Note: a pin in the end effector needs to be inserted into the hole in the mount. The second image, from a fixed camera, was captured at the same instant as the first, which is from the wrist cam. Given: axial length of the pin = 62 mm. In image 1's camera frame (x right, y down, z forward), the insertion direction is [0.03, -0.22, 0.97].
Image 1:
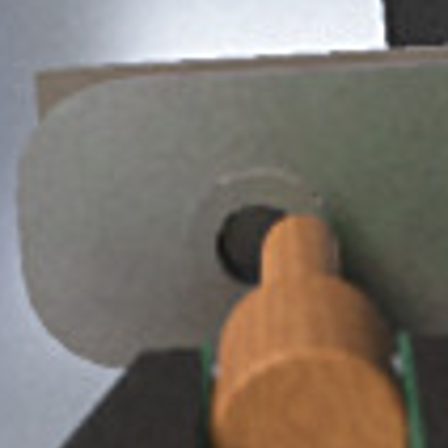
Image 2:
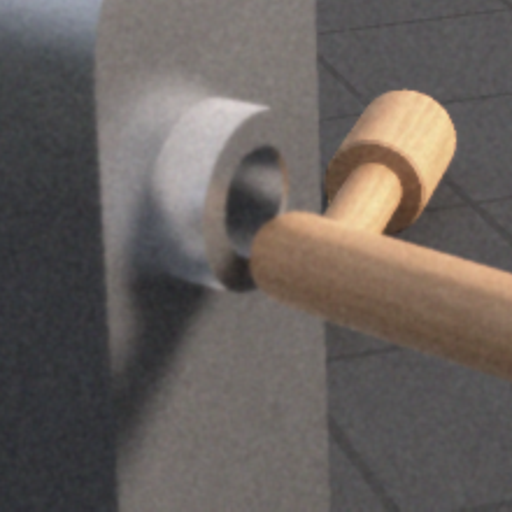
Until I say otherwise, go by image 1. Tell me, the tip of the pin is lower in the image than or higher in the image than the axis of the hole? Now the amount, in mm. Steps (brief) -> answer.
Tip at (300,243), hole at (259,246)
Gap along the axis ≈ 0.2 mm
Pushed straight in, it lands at (300,243)
Its miss has a component of 3.3 px toward the top of the picture
Scale that way ≈ 9.06 px/mm
Offset = 3.3 / 9.06 = 0.4 mm
Final answer: higher, 0.4 mm
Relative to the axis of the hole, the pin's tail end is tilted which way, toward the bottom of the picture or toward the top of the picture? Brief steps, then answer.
Tip at (300,243)
50 mm back along its center line: (307,391)
If it were straight, that would be at (302,322)
The difference has a component of 69.7 px toward the bottom of the picture
At about 12.07 px/mm, that's 69.7 / 12.07 = 5.8 mm
Its tail end leans asin(5.8 / 50) = 7° that way, so its tip points toward the top of the picture
Final answer: down
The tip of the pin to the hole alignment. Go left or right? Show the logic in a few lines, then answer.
Tip at (300,243), hole at (259,246)
Gap along the axis ≈ 0.2 mm
Pushed straight in, it lands at (300,243)
Its miss has a component of 40.5 px right
Scale that way ≈ 9.18 px/mm
Offset = 40.5 / 9.18 = 4.4 mm
Final answer: left
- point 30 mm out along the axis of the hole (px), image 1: (253,288)
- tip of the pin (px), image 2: (261,248)
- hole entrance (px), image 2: (256,200)
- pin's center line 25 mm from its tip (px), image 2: (499,324)
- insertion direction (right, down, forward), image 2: [-0.81, -0.13, 0.57]
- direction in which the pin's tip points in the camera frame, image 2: [-0.74, -0.16, 0.65]
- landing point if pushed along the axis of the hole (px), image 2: (259,248)
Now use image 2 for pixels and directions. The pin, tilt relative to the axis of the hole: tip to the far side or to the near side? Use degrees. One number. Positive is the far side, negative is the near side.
6
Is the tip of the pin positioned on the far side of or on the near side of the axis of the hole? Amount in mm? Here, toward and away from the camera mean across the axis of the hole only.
far side, 2.1 mm
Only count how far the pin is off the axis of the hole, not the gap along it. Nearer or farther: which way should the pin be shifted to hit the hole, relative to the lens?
Nearer
